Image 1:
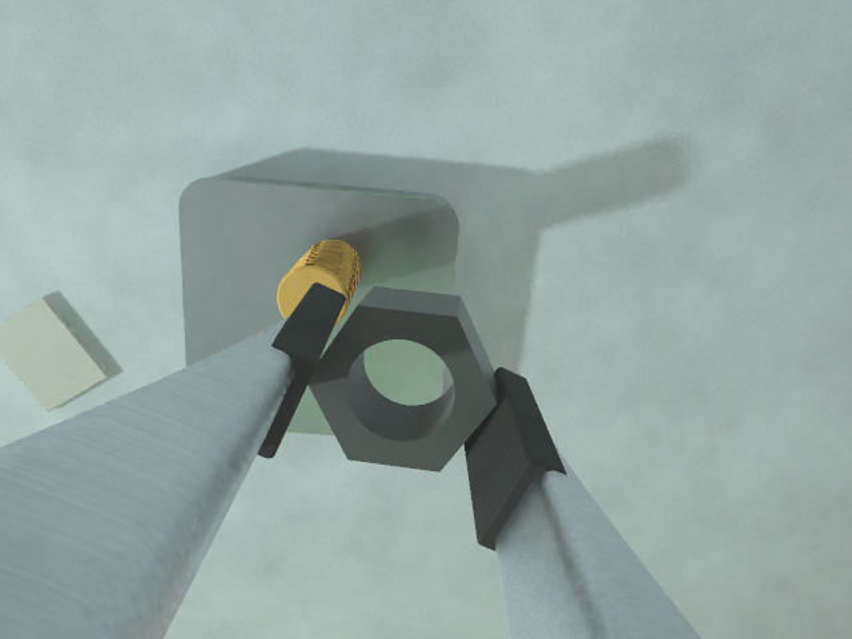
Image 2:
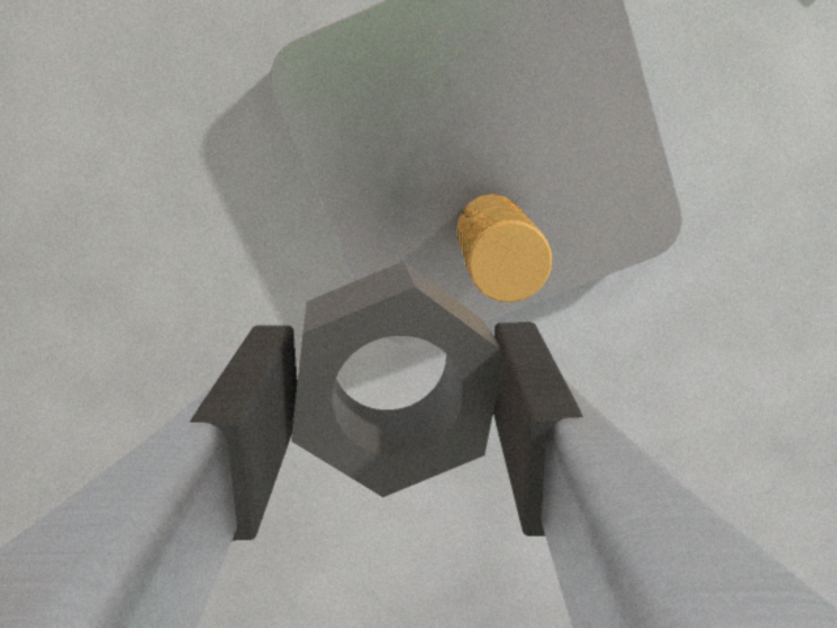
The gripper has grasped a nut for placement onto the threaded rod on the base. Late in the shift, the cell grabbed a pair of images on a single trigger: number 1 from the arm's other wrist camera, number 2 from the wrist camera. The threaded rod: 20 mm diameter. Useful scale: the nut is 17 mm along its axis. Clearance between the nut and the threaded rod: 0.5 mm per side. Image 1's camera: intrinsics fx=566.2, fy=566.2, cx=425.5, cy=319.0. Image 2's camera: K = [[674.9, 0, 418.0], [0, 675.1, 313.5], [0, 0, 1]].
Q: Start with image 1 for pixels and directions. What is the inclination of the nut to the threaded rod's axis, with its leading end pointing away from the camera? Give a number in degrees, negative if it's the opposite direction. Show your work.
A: Leading end at [410, 361]
10 mm back along its center line: [404, 378]
If it were straight, that would be at [409, 380]
The difference has a component of 0.5 px nearer to the camera
At about 4.55 px/mm, that's 0.5 / 4.55 = 0.1 mm
Its back end leans asin(0.1 / 10) = 1° that way, so its leading end points further from the camera
=> 1
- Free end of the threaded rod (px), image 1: [311, 300]
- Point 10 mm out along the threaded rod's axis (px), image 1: [304, 311]
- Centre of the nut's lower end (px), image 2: [389, 358]
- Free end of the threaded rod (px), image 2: [510, 263]
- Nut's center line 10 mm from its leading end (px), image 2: [394, 379]
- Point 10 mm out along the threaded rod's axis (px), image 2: [516, 274]
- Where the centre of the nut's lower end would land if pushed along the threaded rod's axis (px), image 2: [394, 301]
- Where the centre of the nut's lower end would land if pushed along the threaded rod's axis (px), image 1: [412, 313]
